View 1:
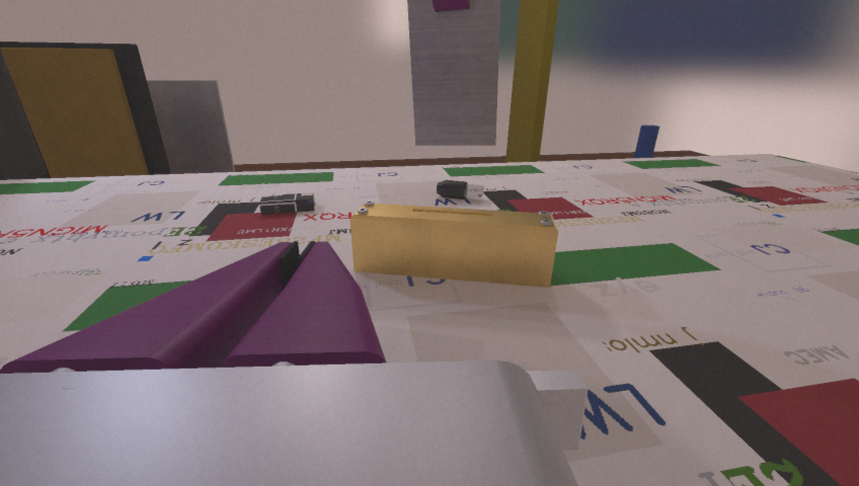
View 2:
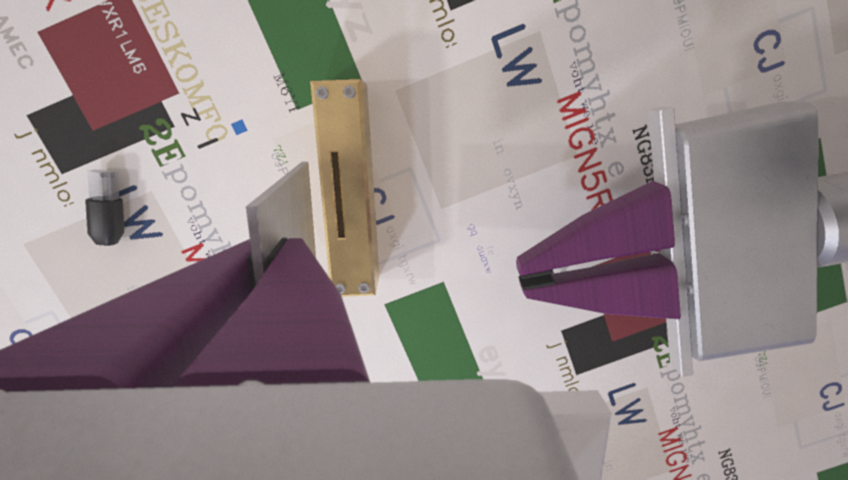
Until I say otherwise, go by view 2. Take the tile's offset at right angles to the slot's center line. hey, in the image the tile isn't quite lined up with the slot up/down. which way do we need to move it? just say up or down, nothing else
up

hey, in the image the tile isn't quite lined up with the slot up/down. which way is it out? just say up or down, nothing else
down

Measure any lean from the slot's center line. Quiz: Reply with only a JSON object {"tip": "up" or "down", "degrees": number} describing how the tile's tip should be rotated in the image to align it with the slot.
{"tip": "down", "degrees": 2}

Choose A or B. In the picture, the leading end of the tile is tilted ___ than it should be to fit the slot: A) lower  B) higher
B

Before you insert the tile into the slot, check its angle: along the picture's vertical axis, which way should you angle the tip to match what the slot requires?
Down

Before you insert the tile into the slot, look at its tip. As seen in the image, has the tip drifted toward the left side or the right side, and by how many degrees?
The left side, 3 degrees

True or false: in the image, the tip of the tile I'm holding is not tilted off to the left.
False

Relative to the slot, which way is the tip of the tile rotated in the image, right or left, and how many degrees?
Left, 3 degrees

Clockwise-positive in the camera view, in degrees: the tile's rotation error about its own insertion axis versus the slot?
2°

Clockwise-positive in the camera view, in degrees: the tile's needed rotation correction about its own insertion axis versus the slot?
-2°

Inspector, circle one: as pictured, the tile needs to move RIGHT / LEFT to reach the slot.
Right
